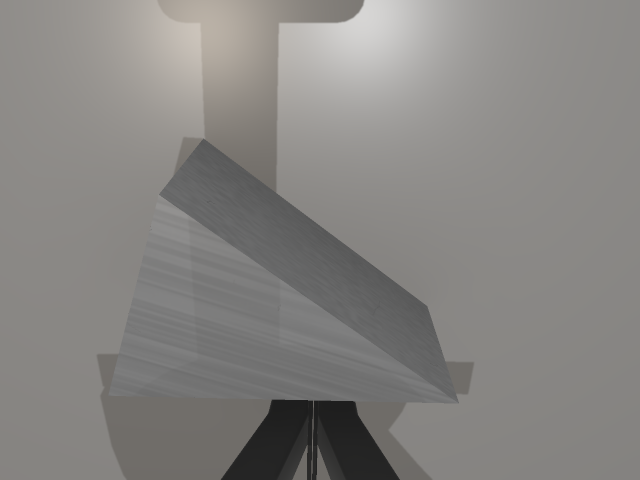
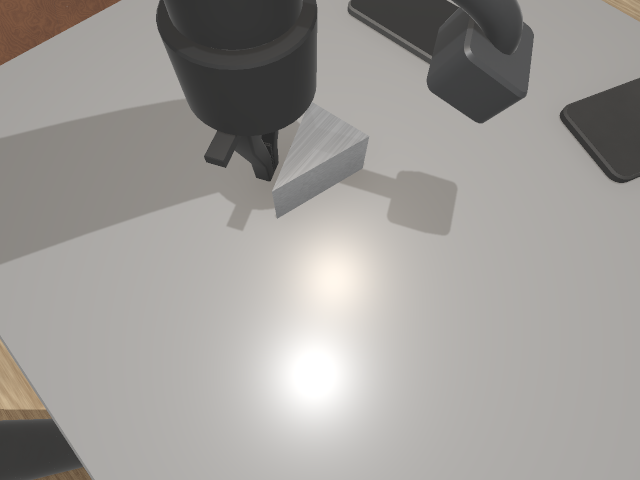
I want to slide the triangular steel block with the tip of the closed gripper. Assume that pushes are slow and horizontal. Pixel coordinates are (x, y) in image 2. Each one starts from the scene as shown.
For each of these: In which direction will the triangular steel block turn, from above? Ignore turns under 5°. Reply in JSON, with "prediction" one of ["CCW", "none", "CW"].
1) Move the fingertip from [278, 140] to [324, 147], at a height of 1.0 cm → {"prediction": "CW"}
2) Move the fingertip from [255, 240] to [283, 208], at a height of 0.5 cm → {"prediction": "none"}
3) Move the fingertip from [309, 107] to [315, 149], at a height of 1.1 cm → {"prediction": "none"}
